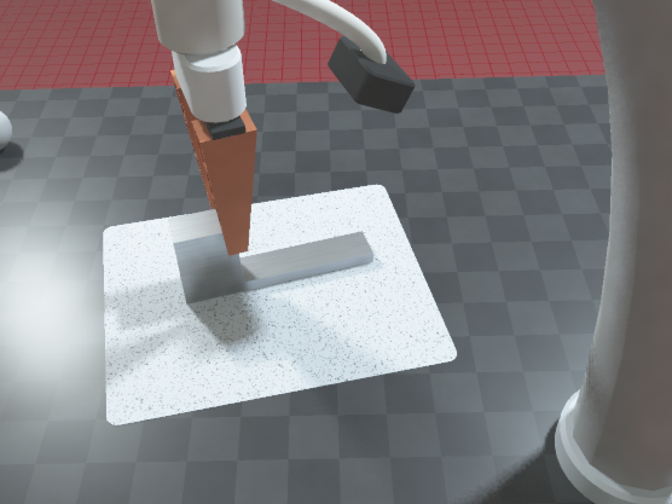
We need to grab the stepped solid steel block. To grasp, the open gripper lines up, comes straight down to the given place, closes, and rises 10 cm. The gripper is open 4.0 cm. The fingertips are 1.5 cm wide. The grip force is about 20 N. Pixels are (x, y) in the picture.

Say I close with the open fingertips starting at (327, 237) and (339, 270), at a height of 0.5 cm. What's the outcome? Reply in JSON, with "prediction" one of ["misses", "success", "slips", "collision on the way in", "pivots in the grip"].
{"prediction": "pivots in the grip"}
